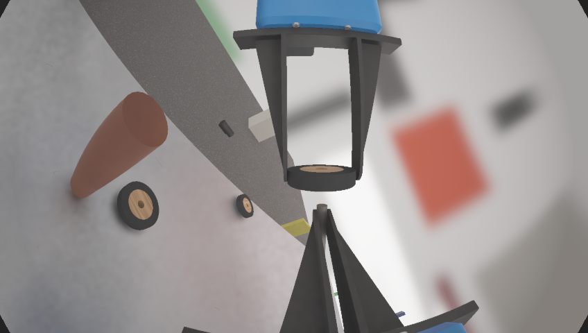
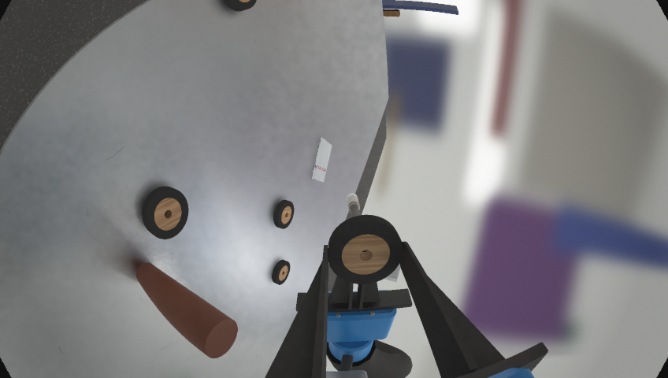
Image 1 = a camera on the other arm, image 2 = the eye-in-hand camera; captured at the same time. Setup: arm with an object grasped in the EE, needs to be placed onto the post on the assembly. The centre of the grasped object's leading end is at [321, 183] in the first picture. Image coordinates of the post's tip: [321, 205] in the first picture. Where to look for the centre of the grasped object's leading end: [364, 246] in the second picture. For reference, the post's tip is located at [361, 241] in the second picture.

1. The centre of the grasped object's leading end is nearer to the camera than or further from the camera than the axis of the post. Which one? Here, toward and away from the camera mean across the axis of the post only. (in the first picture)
Further
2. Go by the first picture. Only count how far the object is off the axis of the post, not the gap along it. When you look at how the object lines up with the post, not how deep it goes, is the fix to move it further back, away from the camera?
No
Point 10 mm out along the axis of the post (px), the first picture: [322, 191]
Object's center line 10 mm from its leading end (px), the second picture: [365, 255]
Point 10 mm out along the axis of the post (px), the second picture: [363, 248]
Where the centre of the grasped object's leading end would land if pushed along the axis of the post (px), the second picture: [361, 236]
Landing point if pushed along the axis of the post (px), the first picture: [321, 203]
